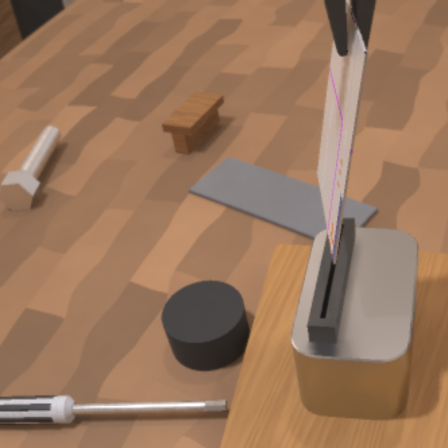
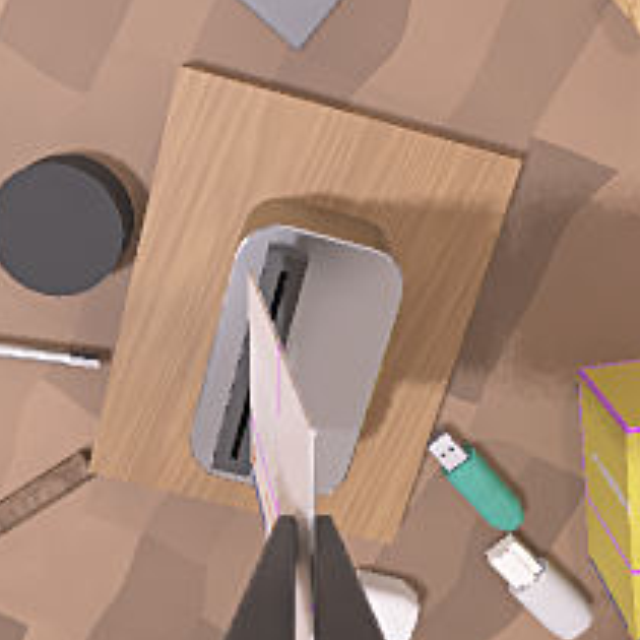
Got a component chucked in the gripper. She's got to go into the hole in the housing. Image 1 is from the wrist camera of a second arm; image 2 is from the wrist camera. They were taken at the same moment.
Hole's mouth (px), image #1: (332, 267)
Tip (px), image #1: (325, 215)
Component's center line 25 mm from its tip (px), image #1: (332, 164)
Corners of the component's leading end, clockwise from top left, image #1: (317, 175), (319, 175), (335, 261), (332, 261)
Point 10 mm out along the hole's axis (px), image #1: (331, 249)
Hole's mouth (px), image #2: (258, 368)
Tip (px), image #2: (251, 376)
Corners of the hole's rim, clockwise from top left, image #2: (280, 272), (287, 274), (237, 458), (230, 457)
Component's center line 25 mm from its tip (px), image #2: (264, 420)
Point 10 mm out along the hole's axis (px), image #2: (256, 382)
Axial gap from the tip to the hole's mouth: 22.6 mm
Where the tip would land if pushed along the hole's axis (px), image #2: (255, 346)
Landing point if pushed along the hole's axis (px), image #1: (329, 257)

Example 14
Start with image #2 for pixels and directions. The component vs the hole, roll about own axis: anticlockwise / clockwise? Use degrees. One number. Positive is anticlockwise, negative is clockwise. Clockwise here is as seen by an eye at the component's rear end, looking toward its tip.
15

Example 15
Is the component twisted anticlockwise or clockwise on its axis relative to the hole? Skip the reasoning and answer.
Anticlockwise

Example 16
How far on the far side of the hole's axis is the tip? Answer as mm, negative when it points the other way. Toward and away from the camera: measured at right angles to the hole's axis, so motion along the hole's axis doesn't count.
-6.2

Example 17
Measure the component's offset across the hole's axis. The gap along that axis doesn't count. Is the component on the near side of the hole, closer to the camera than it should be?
Yes

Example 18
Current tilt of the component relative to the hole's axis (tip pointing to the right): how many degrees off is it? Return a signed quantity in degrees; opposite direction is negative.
-9

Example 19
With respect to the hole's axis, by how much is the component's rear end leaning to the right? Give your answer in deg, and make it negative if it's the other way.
9

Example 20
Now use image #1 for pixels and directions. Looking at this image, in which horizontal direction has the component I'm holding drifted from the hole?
To the left.

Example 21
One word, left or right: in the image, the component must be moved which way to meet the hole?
right
